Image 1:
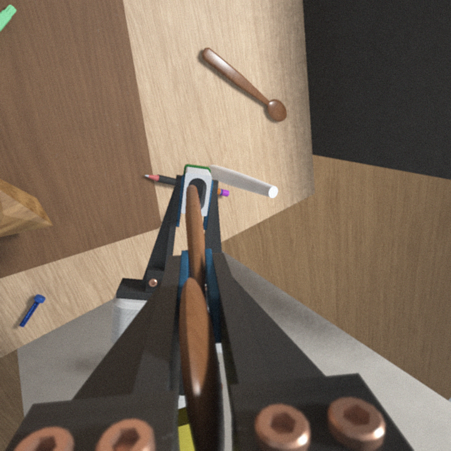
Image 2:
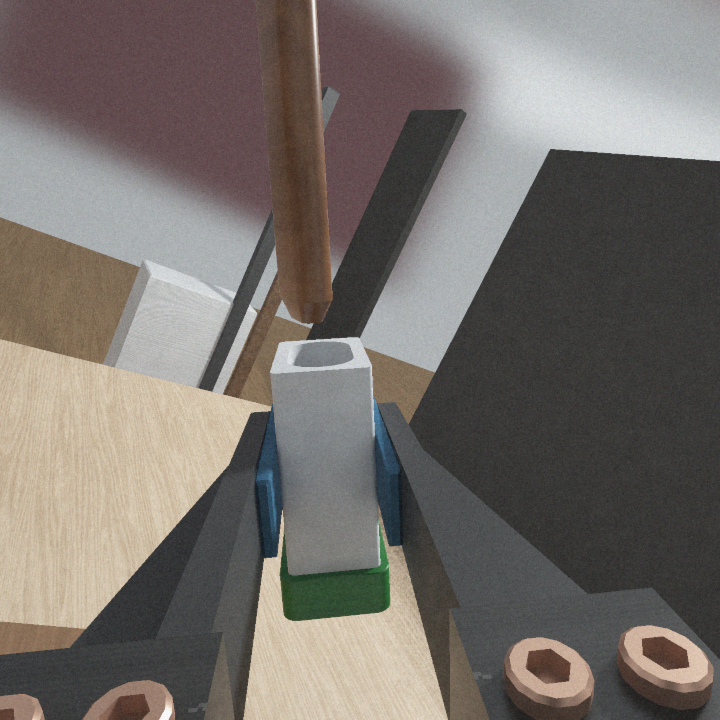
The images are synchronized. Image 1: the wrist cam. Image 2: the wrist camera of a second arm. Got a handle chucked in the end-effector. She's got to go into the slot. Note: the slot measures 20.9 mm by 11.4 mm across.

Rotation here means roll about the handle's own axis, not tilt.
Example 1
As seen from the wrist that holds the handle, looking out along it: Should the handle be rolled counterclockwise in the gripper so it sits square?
no

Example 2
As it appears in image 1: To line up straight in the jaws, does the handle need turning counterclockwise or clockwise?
clockwise
